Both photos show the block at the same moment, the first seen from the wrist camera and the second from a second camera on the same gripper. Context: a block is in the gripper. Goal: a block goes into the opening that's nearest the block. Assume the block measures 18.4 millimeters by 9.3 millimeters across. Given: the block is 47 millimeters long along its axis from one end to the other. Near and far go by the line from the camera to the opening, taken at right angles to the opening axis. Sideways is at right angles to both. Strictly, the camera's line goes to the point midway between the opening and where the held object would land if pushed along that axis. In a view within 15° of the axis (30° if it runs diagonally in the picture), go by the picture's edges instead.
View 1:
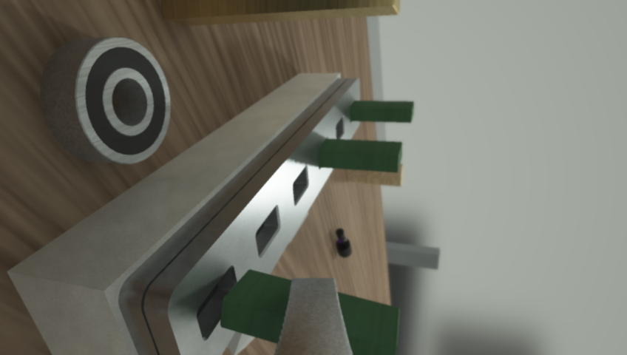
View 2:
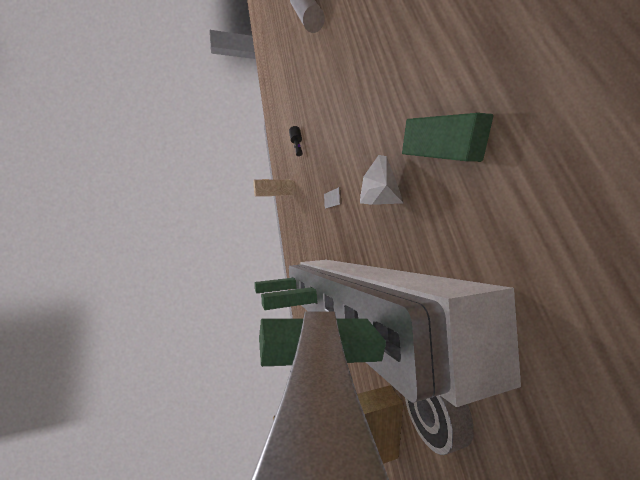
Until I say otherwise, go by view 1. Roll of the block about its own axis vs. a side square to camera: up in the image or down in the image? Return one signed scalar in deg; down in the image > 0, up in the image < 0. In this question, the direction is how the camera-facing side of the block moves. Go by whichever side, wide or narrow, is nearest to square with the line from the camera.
35
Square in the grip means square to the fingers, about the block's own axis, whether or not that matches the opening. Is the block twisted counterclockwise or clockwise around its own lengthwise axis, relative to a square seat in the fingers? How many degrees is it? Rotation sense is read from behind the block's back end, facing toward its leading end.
0°
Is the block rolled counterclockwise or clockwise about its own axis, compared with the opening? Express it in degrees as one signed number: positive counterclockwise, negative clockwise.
-14
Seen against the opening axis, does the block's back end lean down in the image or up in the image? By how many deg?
4° down
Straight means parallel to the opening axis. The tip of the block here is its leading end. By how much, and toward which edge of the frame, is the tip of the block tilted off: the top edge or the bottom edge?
4° toward the top edge
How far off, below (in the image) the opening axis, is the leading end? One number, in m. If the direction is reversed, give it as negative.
-0.0022
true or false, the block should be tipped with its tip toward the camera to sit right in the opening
false
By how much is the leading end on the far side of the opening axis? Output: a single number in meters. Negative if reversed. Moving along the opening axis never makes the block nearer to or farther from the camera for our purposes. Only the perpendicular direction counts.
0.0021
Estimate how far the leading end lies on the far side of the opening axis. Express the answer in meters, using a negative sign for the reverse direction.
0.0021
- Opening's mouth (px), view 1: (219, 301)
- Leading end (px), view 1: (235, 296)
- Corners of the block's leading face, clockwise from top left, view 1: (248, 269), (246, 293), (220, 326), (222, 299)
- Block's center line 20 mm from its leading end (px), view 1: (300, 314)
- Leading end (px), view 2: (374, 338)
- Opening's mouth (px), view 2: (385, 339)
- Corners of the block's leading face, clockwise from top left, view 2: (367, 319), (386, 341), (382, 360), (364, 336)
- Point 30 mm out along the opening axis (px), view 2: (316, 354)
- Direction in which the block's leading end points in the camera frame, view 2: [0.96, 0.08, 0.27]
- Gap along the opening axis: 0.0035 m
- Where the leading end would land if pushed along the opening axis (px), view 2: (382, 337)
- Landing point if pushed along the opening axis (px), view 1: (224, 294)
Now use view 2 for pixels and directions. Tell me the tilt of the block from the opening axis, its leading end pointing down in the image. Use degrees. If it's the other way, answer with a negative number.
9
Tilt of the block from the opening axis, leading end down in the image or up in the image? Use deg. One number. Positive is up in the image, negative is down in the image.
-9
